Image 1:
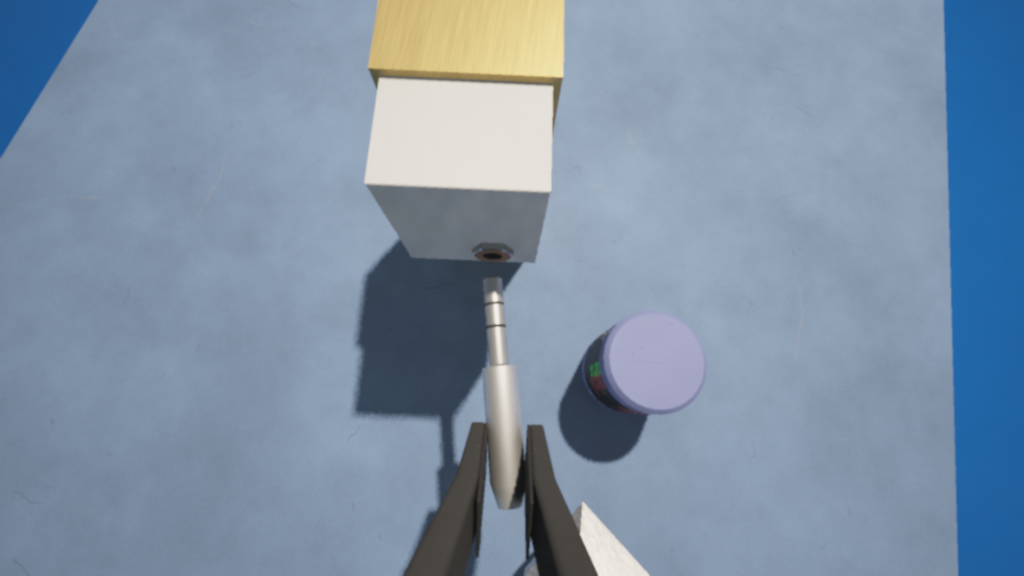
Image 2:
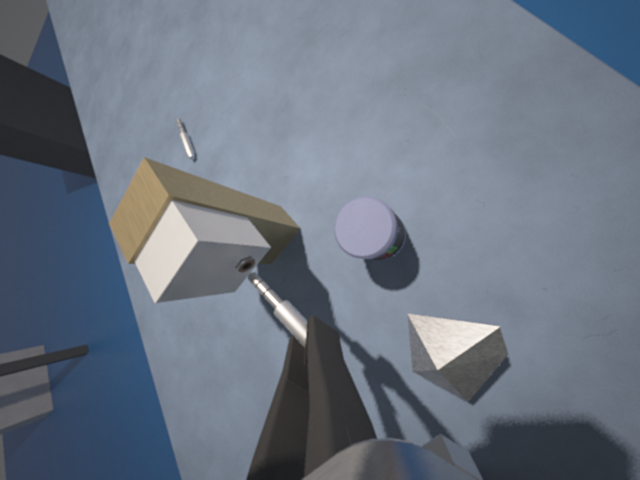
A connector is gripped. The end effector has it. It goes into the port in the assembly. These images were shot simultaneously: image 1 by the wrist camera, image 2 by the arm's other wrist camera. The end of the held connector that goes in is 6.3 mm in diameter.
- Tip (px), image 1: (492, 277)
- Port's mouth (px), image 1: (492, 256)
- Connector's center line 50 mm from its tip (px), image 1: (504, 432)
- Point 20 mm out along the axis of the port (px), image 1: (489, 312)
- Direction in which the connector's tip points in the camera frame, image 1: [-0.09, -0.97, 0.24]
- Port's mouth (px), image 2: (246, 266)
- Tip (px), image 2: (250, 275)
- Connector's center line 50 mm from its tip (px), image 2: (304, 331)
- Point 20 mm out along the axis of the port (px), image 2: (263, 288)
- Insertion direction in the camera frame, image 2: [-0.62, -0.69, 0.37]
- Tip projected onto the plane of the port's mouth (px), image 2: (244, 265)
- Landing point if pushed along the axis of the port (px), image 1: (493, 253)
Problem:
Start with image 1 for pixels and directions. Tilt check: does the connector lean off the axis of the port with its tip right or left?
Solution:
Left
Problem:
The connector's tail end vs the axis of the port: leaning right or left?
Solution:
Right
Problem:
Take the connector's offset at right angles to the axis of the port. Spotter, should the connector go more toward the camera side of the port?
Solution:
No
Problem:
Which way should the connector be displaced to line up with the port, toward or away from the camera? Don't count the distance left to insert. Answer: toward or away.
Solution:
away
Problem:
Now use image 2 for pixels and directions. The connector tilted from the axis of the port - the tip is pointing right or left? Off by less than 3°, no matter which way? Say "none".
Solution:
Left
